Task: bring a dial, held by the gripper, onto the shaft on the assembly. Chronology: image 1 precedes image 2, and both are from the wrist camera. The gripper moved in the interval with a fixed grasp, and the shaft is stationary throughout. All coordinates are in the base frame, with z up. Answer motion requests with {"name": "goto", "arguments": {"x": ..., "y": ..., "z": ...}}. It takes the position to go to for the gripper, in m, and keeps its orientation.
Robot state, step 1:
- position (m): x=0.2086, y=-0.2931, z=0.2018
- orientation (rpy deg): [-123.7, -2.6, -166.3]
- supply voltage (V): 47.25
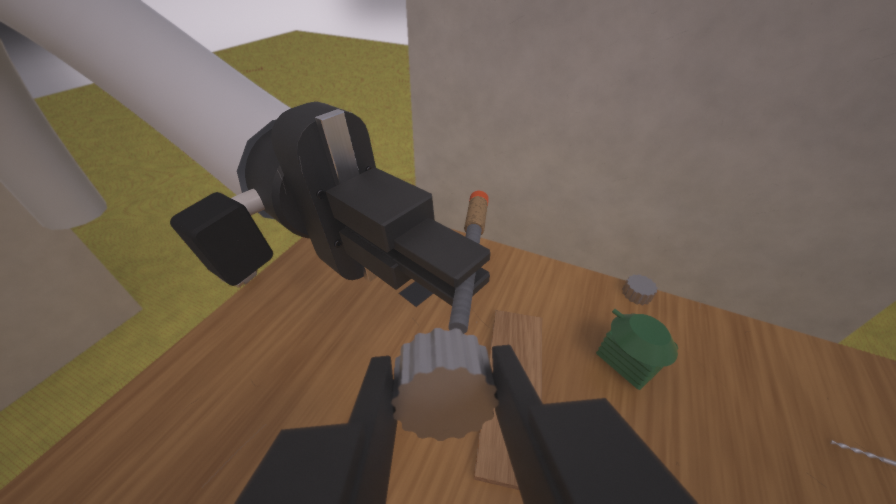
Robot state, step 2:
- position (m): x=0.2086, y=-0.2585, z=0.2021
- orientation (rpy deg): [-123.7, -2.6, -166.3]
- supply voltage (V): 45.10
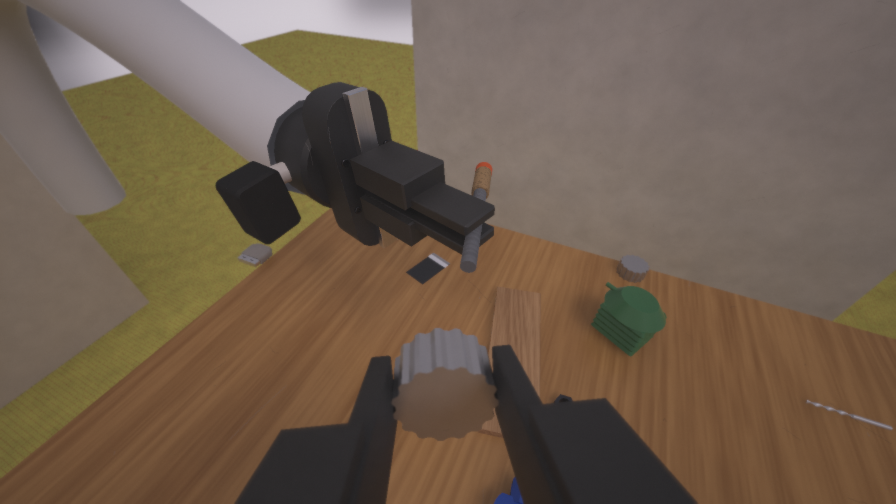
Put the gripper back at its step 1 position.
{"name": "goto", "arguments": {"x": 0.2086, "y": -0.2931, "z": 0.2018}}
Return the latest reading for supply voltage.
45.10 V
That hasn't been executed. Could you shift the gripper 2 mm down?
{"name": "goto", "arguments": {"x": 0.2086, "y": -0.2585, "z": 0.2001}}
